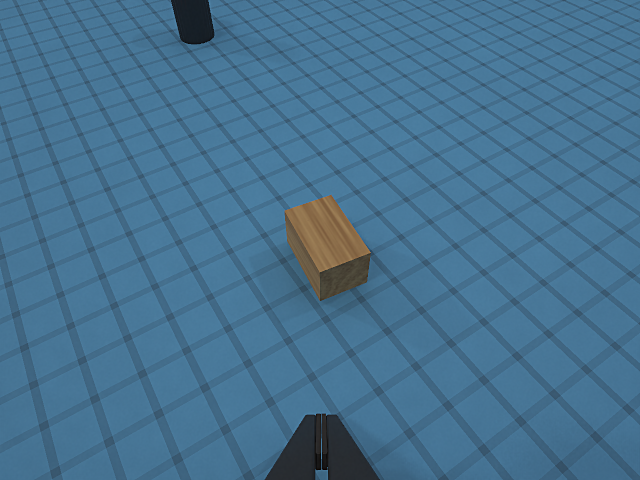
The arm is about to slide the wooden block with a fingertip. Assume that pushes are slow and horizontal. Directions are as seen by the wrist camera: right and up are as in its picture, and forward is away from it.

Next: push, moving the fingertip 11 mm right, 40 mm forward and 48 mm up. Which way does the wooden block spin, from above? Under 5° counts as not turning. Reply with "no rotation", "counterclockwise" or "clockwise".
counterclockwise

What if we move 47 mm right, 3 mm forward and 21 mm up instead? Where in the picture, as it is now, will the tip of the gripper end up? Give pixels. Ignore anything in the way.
(470, 351)
